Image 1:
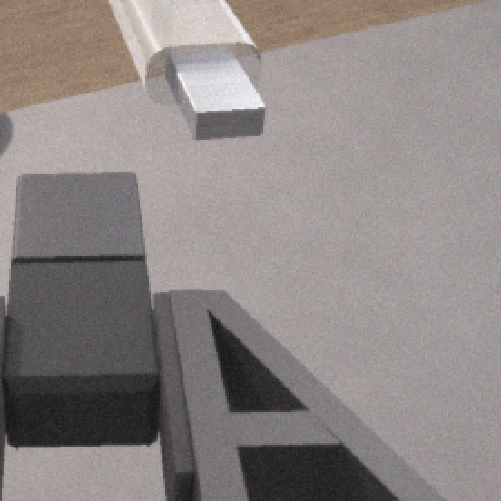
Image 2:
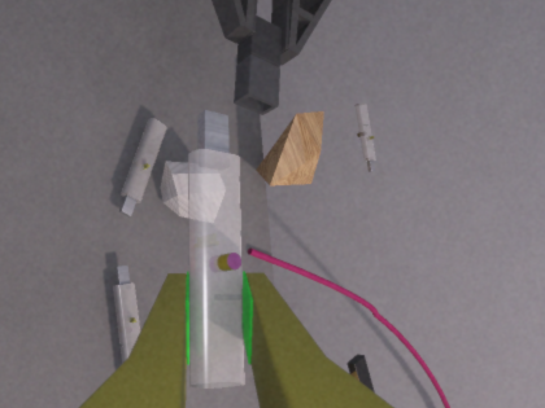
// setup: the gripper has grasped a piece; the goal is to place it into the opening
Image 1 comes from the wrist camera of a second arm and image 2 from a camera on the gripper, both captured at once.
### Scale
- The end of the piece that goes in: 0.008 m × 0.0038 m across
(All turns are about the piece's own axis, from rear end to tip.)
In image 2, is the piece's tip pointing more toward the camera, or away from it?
Away

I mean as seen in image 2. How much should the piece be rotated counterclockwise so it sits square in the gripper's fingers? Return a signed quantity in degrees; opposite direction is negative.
31

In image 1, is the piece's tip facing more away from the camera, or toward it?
Toward

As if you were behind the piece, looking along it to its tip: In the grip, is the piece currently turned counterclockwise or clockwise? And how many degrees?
31 degrees clockwise

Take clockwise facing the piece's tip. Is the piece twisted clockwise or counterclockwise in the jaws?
Counterclockwise

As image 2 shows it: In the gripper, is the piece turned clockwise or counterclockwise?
Clockwise
